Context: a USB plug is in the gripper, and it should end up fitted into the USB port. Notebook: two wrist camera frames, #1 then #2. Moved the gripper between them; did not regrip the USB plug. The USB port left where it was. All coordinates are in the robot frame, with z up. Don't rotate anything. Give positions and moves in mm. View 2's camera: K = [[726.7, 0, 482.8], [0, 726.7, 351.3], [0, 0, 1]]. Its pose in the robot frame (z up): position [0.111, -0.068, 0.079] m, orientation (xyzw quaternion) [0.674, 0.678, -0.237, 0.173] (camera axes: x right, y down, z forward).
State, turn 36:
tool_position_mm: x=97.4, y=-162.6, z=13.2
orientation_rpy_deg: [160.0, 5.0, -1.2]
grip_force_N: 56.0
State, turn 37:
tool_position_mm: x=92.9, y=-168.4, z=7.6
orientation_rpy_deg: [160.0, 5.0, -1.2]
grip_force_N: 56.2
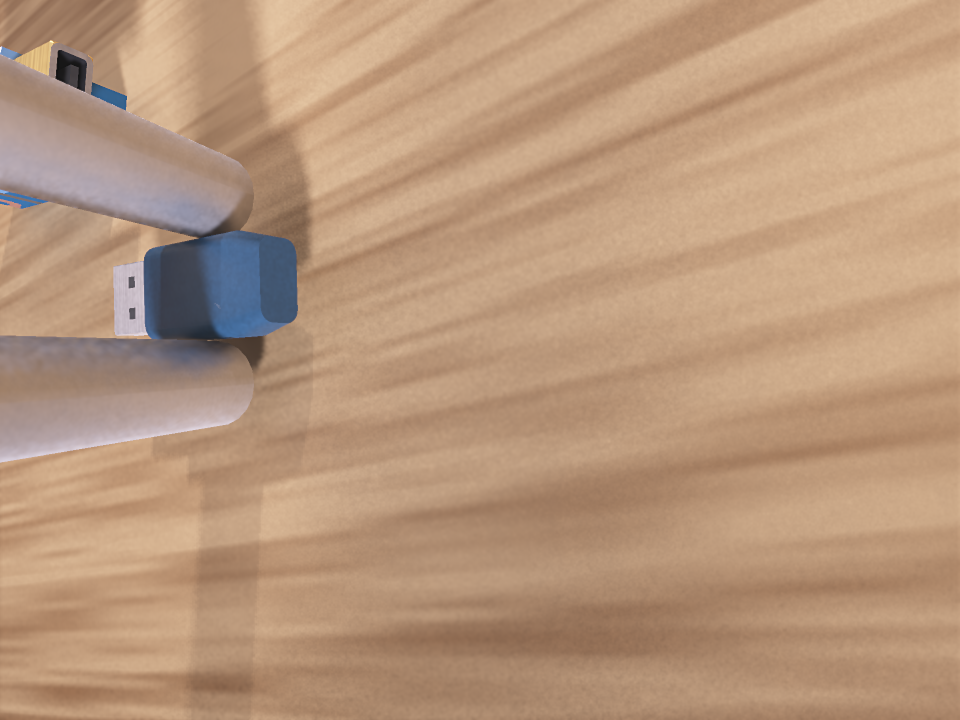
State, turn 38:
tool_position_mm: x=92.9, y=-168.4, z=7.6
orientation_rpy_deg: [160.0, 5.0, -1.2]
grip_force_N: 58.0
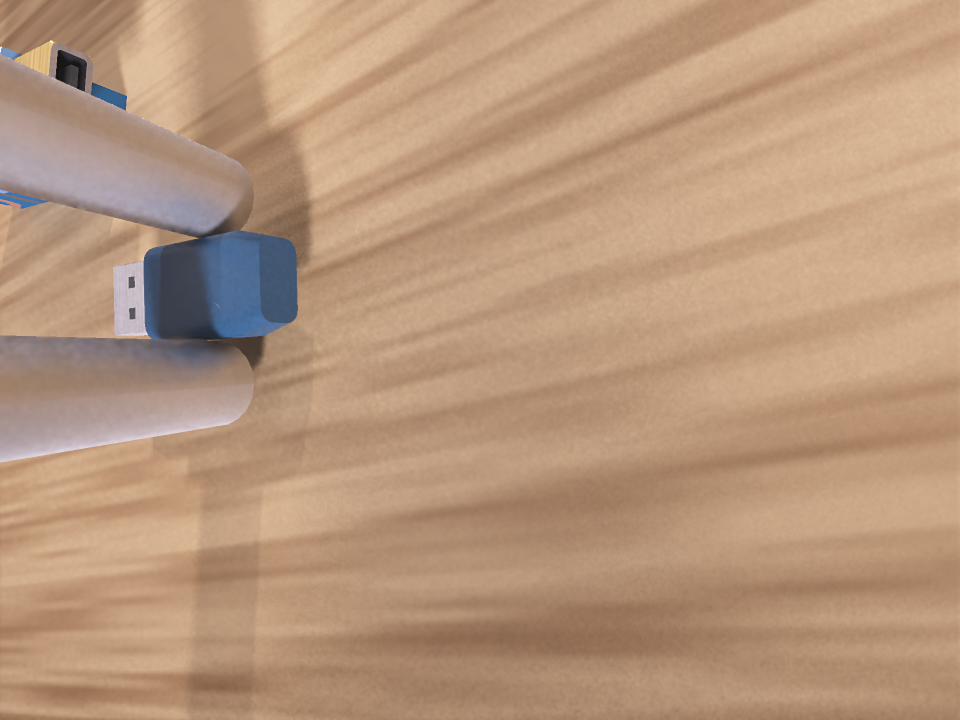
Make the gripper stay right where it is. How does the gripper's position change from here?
x=0.0, y=0.0, z=0.0

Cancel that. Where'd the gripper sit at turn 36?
x=97.4, y=-162.6, z=13.2

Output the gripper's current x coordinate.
92.9

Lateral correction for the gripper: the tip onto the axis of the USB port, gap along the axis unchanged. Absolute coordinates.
x=56.2, y=-168.4, z=16.3
